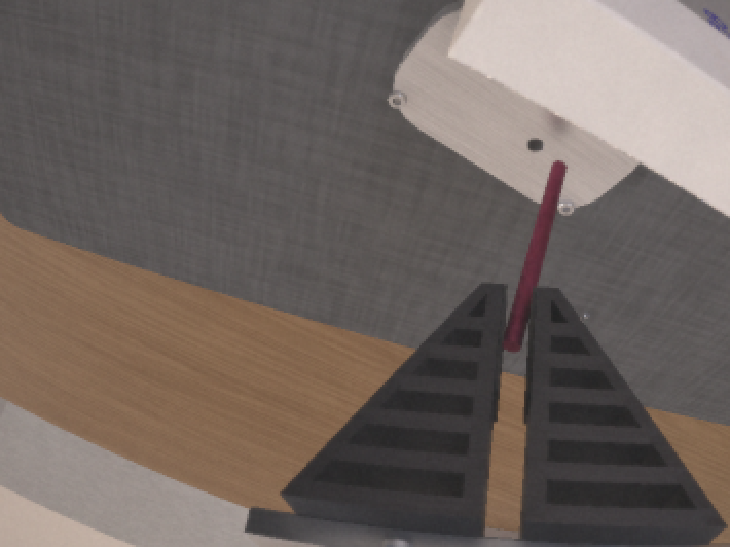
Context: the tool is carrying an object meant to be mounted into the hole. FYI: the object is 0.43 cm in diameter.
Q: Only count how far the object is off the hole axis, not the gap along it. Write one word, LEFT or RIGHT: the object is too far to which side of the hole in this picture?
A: RIGHT
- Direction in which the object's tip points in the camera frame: [0.21, -0.75, 0.63]
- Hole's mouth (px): (535, 146)
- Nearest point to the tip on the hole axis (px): (534, 164)

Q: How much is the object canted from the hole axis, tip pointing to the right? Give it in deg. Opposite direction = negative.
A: +8.8

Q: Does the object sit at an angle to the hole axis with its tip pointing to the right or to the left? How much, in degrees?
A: Right, 8.8°
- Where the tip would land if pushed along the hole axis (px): (559, 148)

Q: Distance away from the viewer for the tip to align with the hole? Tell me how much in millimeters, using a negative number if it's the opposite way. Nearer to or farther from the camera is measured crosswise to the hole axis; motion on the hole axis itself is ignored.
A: -0.3

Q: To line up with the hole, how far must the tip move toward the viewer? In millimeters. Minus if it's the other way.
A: +0.3
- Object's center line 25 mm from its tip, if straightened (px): (558, 229)
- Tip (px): (559, 166)
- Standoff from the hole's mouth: 8.8 mm
